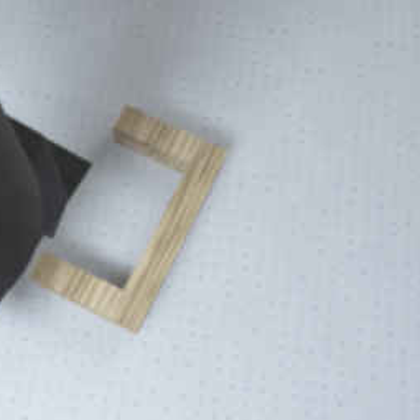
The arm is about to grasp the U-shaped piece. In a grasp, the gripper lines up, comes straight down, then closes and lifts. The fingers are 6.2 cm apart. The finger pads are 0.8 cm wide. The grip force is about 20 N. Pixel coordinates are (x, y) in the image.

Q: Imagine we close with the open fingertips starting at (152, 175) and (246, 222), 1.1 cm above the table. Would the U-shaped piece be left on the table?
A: No.
